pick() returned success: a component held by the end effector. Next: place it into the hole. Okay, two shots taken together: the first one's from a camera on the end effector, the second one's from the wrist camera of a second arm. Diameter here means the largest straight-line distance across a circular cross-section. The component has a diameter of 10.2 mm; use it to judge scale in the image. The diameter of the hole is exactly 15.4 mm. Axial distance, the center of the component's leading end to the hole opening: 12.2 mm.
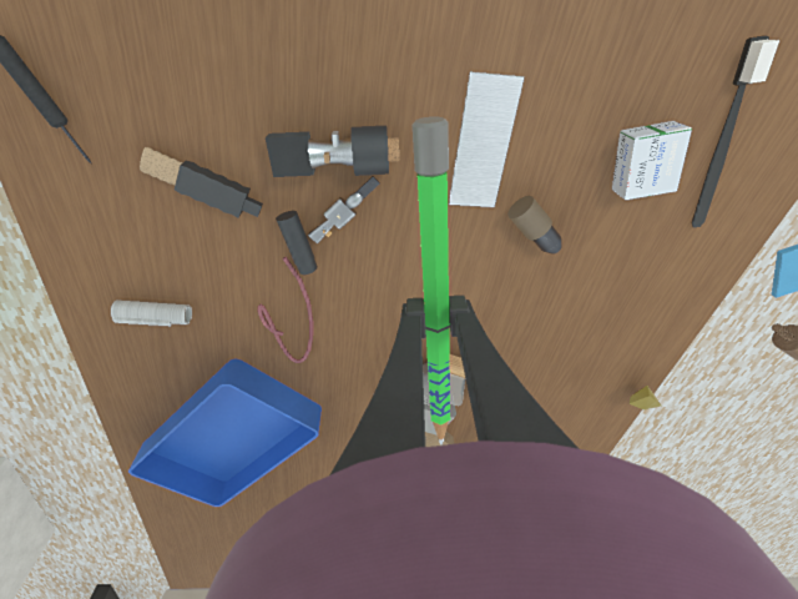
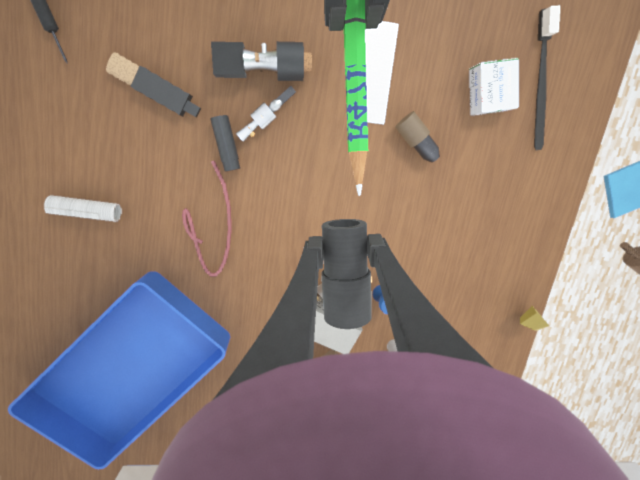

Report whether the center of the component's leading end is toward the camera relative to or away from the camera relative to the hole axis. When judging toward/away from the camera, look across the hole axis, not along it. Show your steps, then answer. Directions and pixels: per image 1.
Image 1: leading end at (441, 443), hole at (425, 470)
Image 2: leading end at (359, 195), hole at (344, 223)
Let g be the gap along the axis, d the offset away from image 1's camera, and s the offset to the right in image 1
s ≈ 8.7 mm
In image 1 it looks 11.3 mm out along the axis: 0.5 g + 0.87 d - 0.03 s = 11.3
In image 2 it looks 13.5 mm out along the axis: 0.98 g + 0.22 d + 0.02 s = 13.5
Solving: g = 12.2 mm, d = 6.3 mm
=> away

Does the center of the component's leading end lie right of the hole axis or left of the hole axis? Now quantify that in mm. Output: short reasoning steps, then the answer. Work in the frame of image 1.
Leading end at (441, 443), hole at (425, 470)
Gap along the axis ≈ 12.2 mm
Pushed straight in, it lands at (441, 457)
Its miss has a component of 17.4 px right
Scale that way ≈ 2.01 px/mm
Offset = 17.4 / 2.01 = 8.7 mm
=> 8.7 mm right

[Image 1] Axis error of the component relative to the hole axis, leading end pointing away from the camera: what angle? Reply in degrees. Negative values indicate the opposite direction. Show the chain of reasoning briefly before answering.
Leading end at (441, 443)
50 mm back along its center line: (438, 369)
If it were straight, that would be at (438, 373)
The difference has a component of 4.3 px away from the camera
At about 1.82 px/mm, that's 4.3 / 1.82 = 2.4 mm
Its back end leans asin(2.4 / 50) = 3° that way, so its leading end points toward the camera
=> -3

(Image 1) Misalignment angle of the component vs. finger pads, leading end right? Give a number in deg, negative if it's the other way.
0

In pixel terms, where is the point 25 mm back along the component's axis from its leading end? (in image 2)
(357, 142)

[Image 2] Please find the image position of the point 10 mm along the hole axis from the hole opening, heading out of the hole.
(343, 202)

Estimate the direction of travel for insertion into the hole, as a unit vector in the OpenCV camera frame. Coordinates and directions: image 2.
[0.06, 0.96, 0.26]

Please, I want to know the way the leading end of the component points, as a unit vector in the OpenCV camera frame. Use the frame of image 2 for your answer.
[0.06, 0.97, 0.22]

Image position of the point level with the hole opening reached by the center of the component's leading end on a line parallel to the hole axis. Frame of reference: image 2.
(359, 219)

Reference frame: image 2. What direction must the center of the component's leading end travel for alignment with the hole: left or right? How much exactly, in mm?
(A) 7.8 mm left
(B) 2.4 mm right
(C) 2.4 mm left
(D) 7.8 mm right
A

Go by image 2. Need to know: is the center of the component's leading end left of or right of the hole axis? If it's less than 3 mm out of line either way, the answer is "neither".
right
